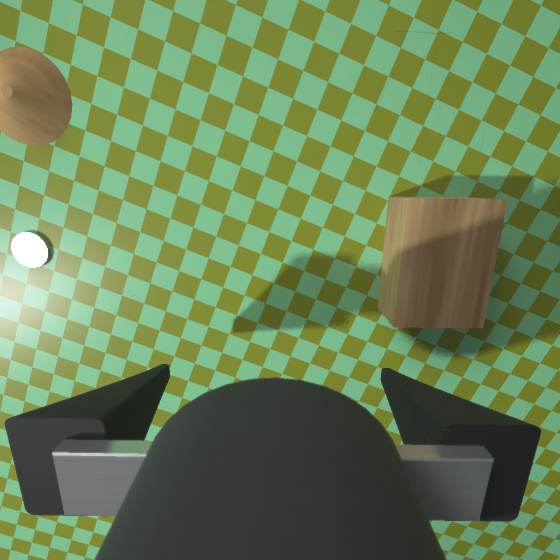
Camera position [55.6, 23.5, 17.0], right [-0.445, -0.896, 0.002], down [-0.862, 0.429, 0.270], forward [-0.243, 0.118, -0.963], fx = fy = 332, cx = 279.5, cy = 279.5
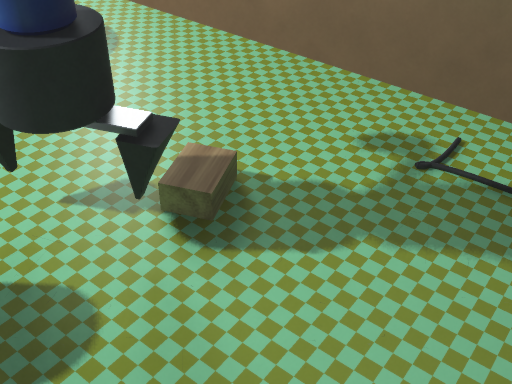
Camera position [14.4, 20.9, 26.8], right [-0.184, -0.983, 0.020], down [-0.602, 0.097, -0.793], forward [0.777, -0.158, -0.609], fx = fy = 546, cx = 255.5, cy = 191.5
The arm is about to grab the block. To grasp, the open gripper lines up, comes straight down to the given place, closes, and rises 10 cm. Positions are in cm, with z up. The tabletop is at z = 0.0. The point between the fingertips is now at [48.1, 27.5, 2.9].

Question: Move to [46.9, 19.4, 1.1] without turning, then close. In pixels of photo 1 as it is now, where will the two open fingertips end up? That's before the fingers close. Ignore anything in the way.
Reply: [328, 306] and [524, 310]

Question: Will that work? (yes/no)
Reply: yes

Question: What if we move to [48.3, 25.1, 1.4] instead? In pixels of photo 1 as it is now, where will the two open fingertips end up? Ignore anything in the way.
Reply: [216, 331] and [413, 334]

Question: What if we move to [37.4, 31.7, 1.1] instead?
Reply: [210, 517] and [372, 519]

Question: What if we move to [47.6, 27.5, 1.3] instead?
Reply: [184, 361] and [375, 364]

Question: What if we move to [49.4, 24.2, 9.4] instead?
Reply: [172, 411] and [546, 417]

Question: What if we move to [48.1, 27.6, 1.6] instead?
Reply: [175, 357] and [370, 361]

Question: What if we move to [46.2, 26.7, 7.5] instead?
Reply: [175, 473] and [460, 477]
